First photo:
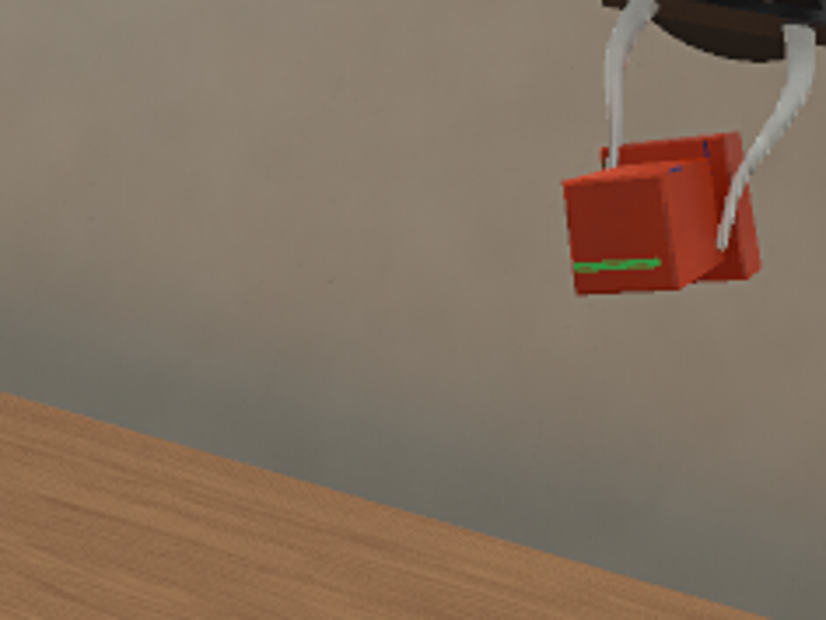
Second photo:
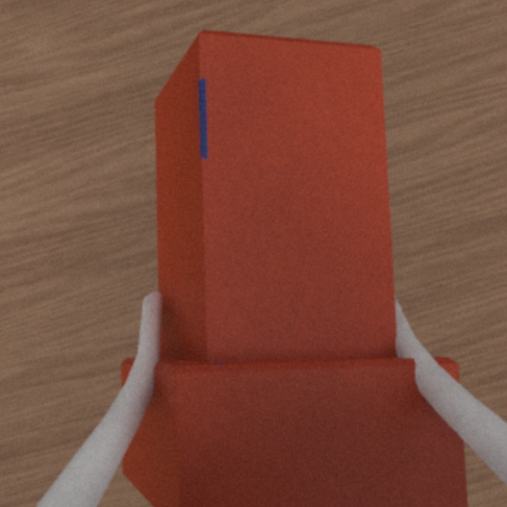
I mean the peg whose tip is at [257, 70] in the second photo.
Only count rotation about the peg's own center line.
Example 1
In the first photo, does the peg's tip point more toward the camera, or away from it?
toward

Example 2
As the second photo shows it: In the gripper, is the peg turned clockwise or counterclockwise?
clockwise

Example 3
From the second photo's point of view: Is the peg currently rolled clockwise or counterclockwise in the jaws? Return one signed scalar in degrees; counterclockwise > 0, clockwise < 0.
-18

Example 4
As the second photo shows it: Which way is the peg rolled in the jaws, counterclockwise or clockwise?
clockwise
